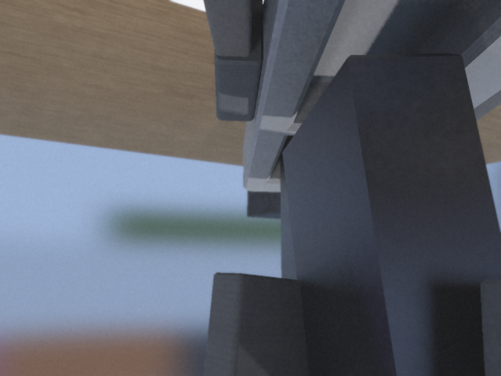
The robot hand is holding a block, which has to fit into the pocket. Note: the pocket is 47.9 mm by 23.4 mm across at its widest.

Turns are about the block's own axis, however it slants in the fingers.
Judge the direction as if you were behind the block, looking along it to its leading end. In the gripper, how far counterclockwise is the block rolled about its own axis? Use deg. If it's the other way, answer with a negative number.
31

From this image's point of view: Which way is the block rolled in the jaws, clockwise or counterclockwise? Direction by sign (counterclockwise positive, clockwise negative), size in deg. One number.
31

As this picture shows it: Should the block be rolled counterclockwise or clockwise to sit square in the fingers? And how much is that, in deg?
31° clockwise

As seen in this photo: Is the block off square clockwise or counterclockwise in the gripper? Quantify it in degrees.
31° counterclockwise
